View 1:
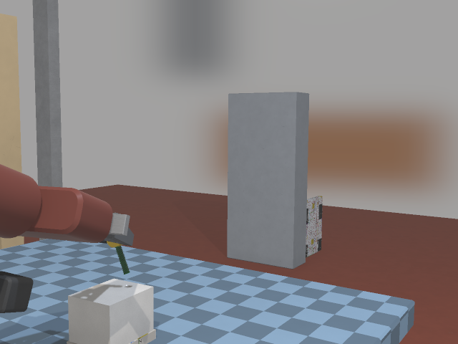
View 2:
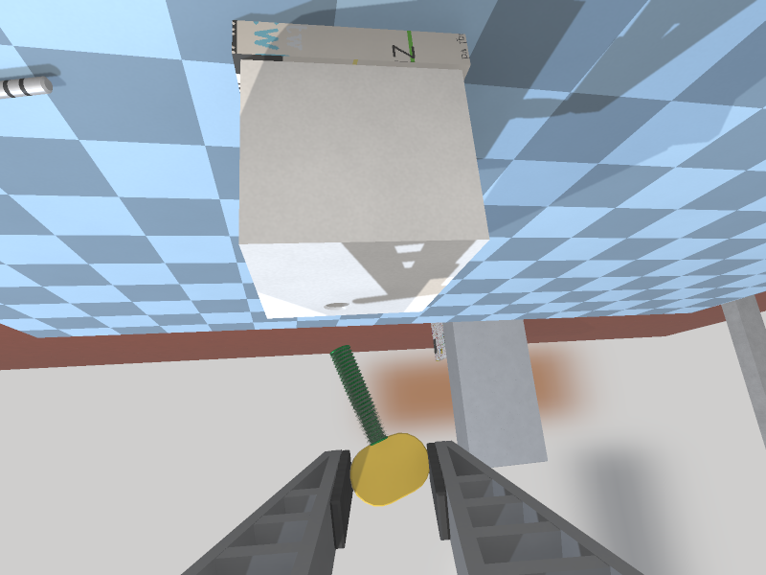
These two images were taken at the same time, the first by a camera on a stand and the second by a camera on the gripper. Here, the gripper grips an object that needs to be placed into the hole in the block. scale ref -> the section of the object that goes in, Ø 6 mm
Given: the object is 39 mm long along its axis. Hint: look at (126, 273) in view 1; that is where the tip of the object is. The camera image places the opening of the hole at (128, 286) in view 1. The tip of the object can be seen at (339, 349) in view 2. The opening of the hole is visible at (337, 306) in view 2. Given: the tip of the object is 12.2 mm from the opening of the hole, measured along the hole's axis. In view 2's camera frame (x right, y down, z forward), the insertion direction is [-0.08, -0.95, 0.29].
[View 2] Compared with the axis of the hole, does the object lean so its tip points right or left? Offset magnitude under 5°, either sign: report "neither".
Left
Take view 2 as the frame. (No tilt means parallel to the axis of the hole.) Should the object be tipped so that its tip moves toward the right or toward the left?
Its tip should move toward the right.
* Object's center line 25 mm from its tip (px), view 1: (118, 246)
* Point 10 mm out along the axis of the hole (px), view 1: (128, 275)
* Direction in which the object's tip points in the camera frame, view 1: [0.31, 0.95, 0.00]
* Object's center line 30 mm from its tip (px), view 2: (386, 460)
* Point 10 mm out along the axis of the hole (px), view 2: (339, 342)
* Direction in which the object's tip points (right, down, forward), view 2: [-0.41, -0.87, 0.29]
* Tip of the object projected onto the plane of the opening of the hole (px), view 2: (337, 304)
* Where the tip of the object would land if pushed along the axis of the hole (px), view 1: (127, 286)
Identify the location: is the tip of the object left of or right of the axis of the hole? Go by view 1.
Left
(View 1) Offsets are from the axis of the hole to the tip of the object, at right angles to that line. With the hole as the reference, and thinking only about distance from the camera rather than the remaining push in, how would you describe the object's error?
Closer to the camera than the target
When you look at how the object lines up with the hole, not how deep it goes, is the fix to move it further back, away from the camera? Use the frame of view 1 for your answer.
Yes
